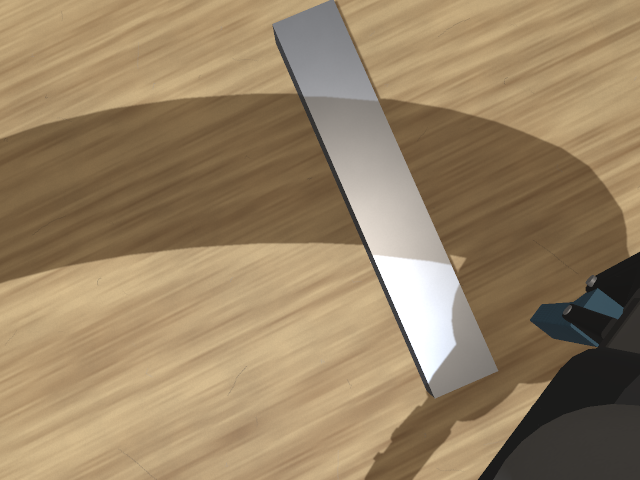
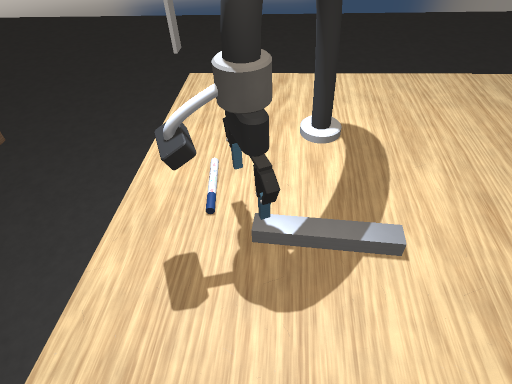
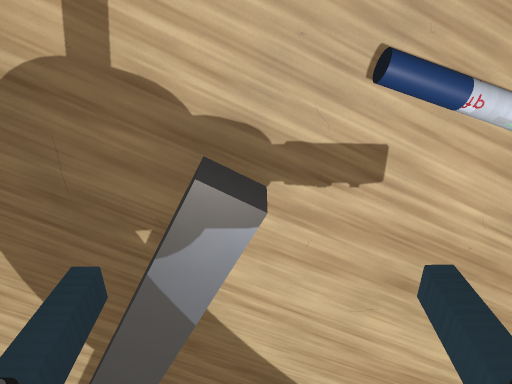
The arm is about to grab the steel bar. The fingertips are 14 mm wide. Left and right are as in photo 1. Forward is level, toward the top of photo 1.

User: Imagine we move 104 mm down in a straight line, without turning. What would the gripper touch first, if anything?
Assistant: The table
